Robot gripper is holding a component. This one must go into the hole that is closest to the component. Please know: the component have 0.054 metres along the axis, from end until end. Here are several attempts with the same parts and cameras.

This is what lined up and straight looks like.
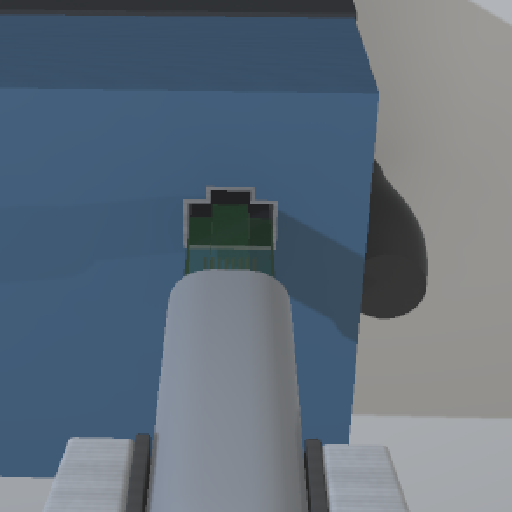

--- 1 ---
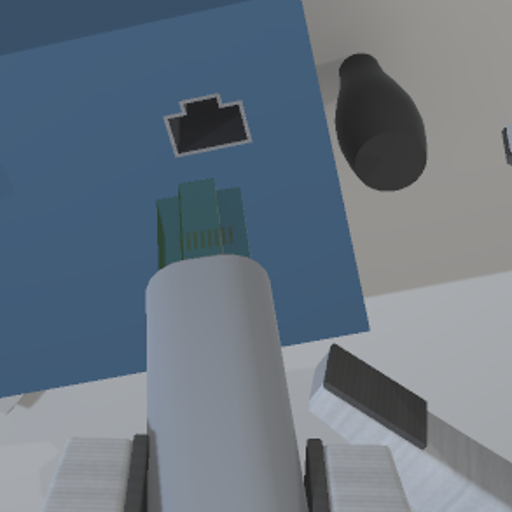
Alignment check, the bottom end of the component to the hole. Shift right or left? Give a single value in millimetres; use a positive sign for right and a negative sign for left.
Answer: 1.2
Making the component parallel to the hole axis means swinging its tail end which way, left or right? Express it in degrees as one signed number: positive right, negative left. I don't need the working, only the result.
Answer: -3.0
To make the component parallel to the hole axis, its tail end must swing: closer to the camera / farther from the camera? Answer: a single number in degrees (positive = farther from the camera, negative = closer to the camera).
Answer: -4.2
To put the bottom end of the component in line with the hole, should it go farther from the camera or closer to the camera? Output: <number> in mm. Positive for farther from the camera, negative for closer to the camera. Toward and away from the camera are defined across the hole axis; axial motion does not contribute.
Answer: 4.3
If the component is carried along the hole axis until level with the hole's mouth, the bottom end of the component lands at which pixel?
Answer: (200, 107)

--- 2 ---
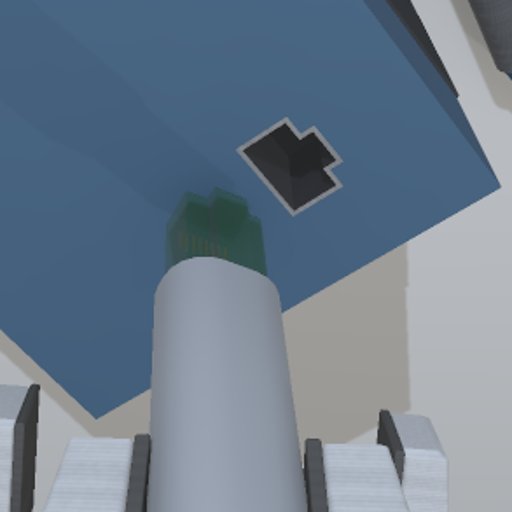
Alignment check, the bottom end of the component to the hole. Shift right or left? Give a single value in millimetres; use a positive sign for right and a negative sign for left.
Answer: 10.9
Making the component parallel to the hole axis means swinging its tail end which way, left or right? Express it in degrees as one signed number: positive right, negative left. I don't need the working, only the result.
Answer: -3.0
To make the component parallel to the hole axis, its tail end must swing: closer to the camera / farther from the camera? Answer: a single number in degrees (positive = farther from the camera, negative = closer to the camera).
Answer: -4.5
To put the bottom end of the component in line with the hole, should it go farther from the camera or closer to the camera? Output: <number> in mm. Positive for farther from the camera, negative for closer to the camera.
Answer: -7.6
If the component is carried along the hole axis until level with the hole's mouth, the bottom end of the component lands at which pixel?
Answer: (213, 215)

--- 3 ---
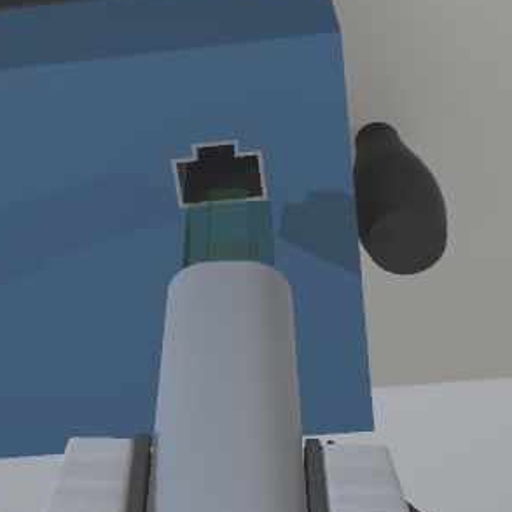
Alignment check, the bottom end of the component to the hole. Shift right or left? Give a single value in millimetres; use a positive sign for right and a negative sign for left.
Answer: -1.7
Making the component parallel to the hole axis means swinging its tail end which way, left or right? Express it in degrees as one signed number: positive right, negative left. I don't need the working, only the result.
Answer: -0.2
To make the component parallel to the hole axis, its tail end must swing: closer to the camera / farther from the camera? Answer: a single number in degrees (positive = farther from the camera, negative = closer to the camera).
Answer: -5.8
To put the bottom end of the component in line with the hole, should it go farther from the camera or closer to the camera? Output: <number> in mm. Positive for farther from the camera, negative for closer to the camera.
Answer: -0.5
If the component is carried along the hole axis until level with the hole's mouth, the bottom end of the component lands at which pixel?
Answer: (231, 182)

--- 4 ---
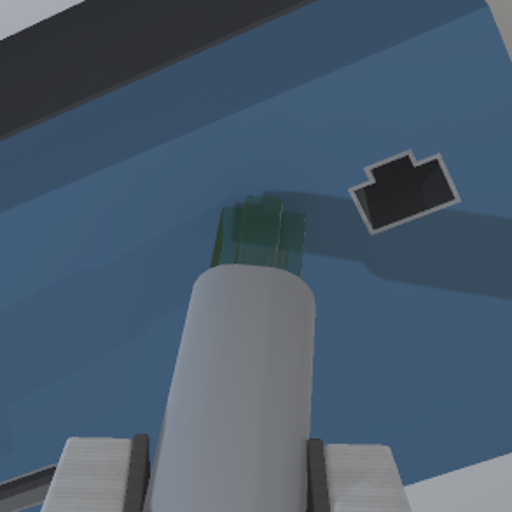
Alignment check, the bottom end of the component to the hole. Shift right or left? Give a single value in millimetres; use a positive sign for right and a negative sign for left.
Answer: 20.2
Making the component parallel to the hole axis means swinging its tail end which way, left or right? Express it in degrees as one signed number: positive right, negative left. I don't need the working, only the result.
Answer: 6.6
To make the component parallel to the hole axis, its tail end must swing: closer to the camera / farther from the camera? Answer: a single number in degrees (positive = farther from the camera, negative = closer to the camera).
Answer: -2.1
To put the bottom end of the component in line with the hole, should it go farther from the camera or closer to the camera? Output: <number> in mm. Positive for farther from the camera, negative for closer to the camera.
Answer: -1.0
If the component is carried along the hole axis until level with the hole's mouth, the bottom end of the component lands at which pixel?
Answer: (263, 222)

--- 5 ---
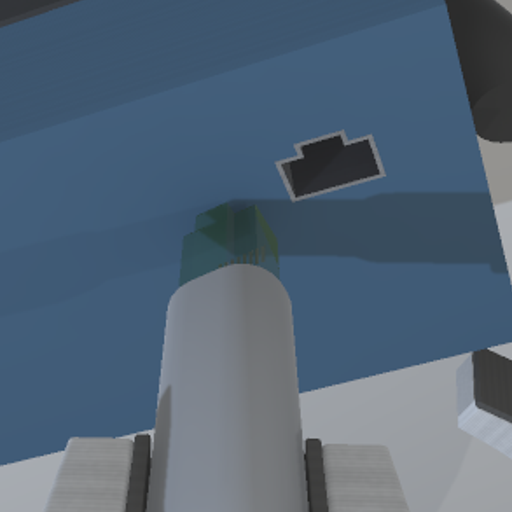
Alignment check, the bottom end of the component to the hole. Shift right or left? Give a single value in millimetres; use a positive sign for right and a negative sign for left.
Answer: 15.4
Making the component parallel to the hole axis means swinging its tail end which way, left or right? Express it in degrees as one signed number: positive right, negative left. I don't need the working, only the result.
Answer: 2.5
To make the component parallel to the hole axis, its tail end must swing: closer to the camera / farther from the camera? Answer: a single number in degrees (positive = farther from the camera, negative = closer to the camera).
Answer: 14.6
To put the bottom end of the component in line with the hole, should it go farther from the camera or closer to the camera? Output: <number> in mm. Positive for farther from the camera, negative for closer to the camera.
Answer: -8.8
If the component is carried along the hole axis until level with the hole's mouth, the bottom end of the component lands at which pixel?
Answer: (229, 226)

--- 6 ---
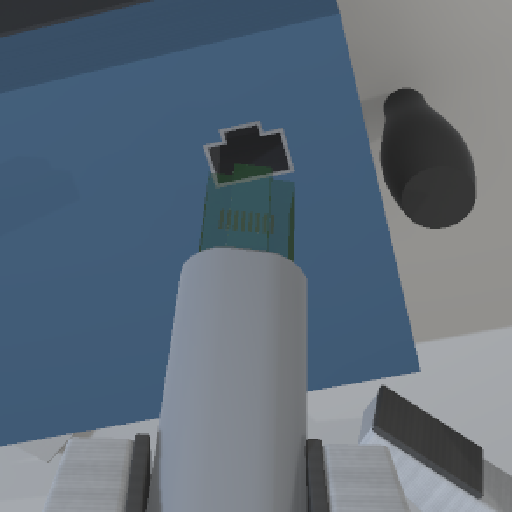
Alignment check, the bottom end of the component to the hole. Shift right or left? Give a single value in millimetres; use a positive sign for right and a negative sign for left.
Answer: 0.0
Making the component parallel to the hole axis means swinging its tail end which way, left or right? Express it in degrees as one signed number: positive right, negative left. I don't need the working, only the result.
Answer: 4.0
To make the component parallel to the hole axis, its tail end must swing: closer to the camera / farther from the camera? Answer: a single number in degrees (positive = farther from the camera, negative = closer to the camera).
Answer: -12.5
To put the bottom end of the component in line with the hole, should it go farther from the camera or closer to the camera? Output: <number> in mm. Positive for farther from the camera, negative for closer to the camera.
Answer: 9.3
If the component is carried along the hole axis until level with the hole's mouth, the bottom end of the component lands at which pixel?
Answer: (247, 109)

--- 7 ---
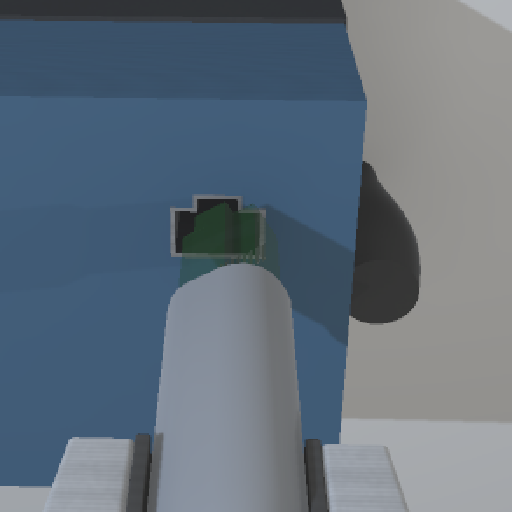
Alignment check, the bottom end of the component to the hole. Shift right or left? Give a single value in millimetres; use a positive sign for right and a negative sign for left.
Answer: -1.8
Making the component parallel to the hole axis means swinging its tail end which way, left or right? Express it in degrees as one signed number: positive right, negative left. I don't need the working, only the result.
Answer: 0.0
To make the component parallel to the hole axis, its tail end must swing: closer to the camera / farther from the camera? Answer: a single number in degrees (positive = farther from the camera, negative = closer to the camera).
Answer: 0.0
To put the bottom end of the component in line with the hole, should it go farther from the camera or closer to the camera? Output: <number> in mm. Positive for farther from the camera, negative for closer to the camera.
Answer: 0.5
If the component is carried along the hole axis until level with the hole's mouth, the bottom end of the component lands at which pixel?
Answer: (230, 230)
